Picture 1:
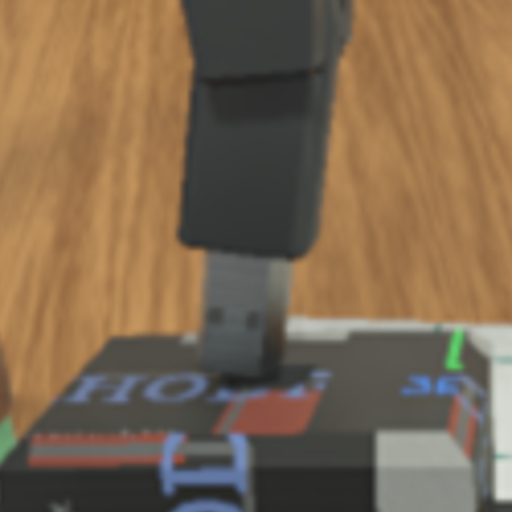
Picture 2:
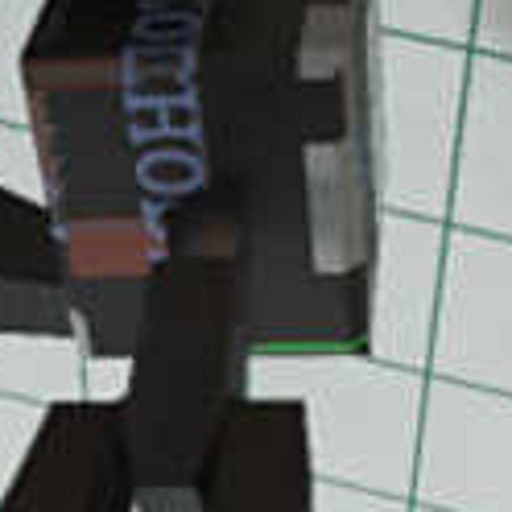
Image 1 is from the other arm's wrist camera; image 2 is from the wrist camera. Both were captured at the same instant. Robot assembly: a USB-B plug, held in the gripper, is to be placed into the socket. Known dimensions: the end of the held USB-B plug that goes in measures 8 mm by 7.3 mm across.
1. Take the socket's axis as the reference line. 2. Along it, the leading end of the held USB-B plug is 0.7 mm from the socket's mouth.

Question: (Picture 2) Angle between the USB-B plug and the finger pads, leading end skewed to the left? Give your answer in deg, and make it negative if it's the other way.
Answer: -1
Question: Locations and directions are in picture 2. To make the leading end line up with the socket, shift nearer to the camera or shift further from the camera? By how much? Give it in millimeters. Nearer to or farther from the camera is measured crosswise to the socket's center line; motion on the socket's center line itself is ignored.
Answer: further, 3.6 mm
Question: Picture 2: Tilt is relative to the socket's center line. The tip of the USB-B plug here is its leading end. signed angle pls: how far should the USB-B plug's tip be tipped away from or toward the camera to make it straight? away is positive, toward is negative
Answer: +9°
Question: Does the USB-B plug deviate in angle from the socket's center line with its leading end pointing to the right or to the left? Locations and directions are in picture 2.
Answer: left
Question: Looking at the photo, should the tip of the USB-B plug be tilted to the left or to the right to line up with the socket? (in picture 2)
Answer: To the right.
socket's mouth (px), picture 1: (264, 378)
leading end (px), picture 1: (237, 364)
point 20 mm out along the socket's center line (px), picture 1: (252, 169)
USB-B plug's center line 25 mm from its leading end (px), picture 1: (262, 106)
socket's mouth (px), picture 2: (199, 230)
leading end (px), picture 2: (216, 212)
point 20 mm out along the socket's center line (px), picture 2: (174, 350)
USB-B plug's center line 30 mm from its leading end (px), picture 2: (181, 432)
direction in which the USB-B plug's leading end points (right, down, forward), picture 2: [0.00, -0.81, 0.58]
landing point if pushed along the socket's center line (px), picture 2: (217, 208)
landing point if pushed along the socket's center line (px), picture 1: (237, 371)
